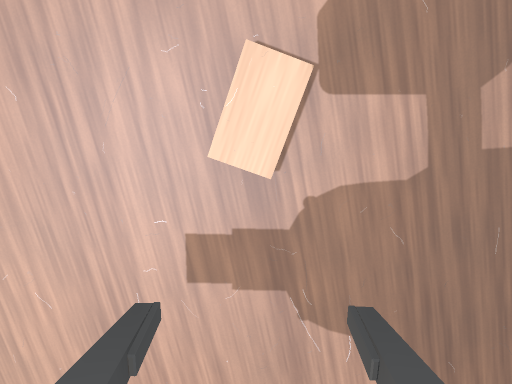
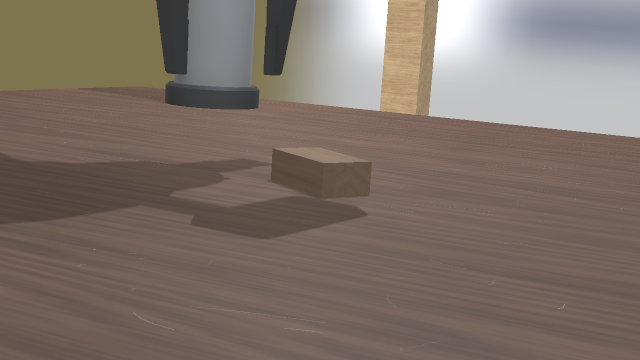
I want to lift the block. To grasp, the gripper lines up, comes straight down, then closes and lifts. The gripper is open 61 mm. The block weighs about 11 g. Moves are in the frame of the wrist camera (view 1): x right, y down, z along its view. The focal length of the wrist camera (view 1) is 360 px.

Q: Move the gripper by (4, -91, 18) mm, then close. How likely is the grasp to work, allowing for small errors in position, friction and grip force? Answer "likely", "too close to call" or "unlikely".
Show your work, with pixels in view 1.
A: Open fingertips: (185, 53) and (346, 56)
Their height above the table: 7 mm
Way in: clear.
The fingers overlap it by 8 mm from their tips.
They meet a corner or a slope.
That's too steep for friction to hold.
Answer: unlikely

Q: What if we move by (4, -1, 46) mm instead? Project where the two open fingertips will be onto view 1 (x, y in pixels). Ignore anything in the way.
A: (195, 275) and (329, 277)

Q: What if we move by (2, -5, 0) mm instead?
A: (168, 293) and (354, 297)
